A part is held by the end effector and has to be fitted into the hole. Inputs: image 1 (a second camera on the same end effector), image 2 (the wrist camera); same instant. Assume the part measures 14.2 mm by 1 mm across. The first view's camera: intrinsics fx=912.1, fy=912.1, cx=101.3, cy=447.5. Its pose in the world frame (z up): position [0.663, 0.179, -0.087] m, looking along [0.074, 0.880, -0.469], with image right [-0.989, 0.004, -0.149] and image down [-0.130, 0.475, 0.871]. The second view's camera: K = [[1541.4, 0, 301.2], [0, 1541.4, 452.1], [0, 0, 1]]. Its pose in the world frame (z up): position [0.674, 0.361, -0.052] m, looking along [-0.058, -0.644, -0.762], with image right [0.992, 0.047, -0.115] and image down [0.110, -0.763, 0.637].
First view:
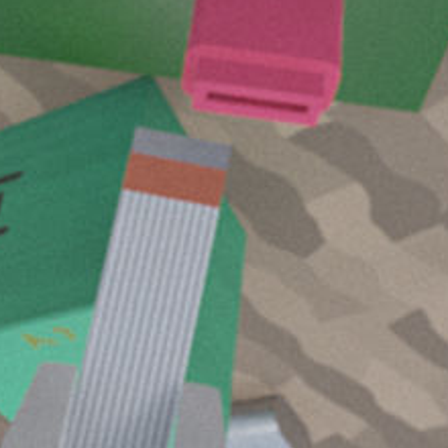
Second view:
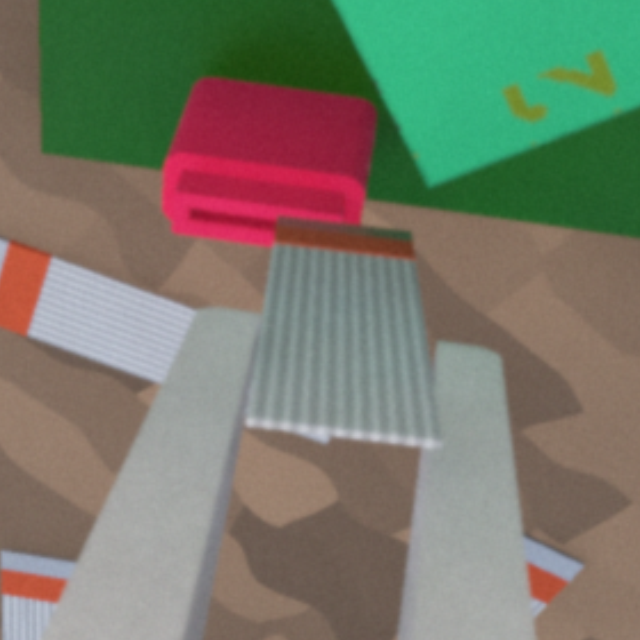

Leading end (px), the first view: (183, 138)
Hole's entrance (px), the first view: (257, 103)
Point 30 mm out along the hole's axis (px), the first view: (240, 265)
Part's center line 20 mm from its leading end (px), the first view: (156, 263)
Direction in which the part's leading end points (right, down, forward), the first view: [0.21, -0.96, 0.19]
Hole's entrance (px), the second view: (255, 224)
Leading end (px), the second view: (343, 227)
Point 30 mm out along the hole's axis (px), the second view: (212, 391)
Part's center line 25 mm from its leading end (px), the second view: (344, 301)
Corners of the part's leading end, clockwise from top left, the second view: (277, 214), (411, 231), (410, 240), (276, 223)
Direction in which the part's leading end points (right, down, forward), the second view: [0.02, -0.40, 0.92]
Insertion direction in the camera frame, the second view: [0.12, -0.64, 0.76]
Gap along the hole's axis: 4.5 mm
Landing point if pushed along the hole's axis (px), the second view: (347, 205)
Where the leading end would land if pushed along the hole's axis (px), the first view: (187, 116)

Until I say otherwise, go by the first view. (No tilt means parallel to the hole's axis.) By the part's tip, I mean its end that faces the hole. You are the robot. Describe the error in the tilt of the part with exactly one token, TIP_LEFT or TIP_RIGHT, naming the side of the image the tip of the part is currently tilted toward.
TIP_RIGHT

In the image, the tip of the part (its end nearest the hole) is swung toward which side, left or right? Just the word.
right

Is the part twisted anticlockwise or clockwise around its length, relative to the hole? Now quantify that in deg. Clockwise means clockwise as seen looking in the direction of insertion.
0 degrees

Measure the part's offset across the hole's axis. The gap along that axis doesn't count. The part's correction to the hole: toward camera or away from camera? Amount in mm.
Toward camera, 3.5 mm.

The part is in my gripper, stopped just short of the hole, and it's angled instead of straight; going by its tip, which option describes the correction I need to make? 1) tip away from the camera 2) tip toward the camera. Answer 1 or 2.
1

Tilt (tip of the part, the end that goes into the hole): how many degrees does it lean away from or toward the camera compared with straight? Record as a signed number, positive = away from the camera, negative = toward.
-16°

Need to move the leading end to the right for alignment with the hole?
Yes

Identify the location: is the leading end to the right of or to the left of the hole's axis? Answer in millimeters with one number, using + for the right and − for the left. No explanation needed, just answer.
-9.9

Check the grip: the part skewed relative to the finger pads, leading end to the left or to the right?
Right

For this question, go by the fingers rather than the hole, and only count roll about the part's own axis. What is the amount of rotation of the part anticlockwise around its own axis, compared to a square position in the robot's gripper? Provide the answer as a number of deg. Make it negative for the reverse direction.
1
